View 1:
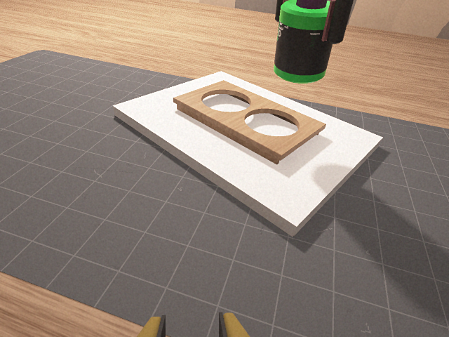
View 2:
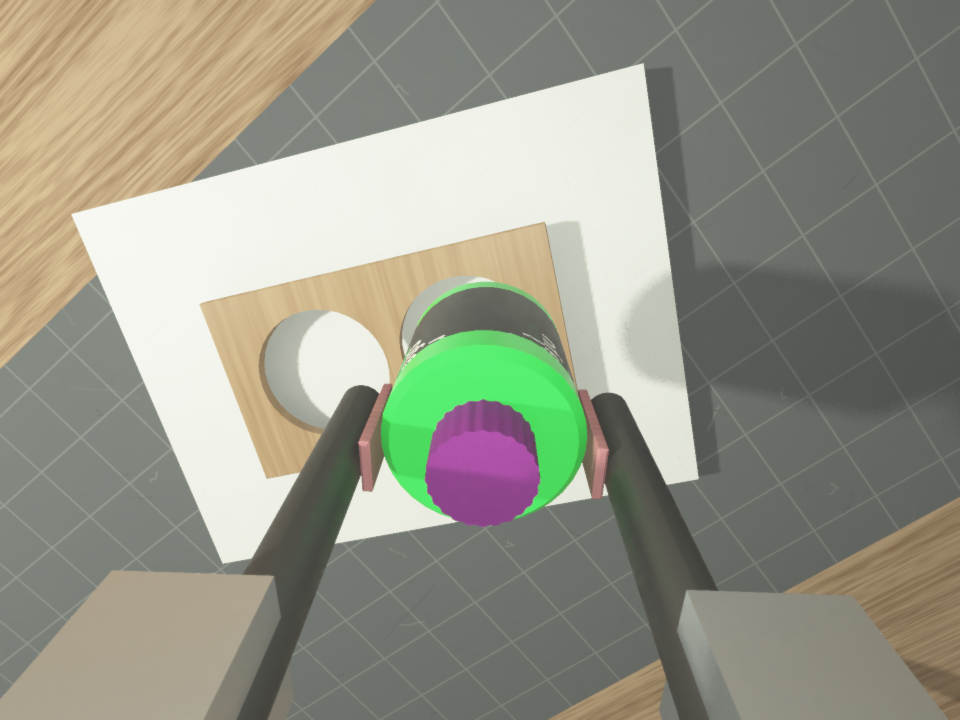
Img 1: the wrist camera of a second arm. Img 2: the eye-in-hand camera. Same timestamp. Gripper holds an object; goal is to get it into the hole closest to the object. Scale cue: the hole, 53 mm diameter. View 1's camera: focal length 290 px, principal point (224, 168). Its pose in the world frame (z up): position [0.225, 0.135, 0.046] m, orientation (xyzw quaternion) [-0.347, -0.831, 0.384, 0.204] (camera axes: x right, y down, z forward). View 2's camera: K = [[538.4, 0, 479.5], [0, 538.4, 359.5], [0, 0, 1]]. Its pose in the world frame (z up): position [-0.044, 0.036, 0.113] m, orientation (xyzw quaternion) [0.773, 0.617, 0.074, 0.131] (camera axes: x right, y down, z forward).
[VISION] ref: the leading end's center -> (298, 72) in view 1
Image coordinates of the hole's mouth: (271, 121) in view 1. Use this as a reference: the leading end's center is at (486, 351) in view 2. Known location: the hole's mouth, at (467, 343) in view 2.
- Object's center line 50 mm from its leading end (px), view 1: (310, 8)
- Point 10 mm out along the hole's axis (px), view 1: (273, 111)
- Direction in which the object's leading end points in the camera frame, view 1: [0.00, 0.73, 0.68]
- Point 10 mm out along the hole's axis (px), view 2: (465, 351)
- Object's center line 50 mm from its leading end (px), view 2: (483, 441)
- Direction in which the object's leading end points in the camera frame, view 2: [0.02, -0.39, 0.92]
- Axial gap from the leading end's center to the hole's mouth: 48.8 mm
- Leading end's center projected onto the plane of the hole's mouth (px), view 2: (490, 315)
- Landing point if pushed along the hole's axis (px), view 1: (286, 122)

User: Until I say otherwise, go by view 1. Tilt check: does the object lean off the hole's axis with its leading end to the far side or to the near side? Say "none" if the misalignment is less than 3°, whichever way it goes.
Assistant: Far side

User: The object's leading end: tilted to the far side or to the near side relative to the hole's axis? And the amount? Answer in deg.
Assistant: Far side, 5°

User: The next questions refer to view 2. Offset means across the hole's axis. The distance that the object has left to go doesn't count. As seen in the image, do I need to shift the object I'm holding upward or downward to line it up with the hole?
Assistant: downward

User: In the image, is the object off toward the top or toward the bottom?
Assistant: Top

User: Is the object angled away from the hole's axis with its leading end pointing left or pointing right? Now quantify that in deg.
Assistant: Left, 1°
